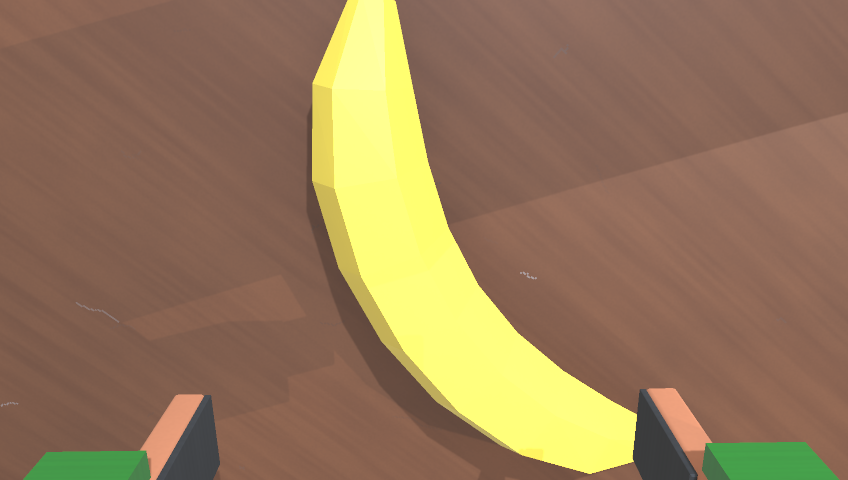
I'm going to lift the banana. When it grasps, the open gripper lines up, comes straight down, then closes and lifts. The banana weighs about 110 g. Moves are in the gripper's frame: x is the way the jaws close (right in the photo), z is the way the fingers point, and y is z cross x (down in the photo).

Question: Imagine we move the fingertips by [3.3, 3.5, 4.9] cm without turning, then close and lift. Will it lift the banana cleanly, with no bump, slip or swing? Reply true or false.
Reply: false

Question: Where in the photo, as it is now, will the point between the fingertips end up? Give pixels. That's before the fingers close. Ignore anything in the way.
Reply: [539, 430]

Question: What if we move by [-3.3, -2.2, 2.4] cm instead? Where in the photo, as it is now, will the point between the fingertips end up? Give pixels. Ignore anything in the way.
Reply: [282, 283]
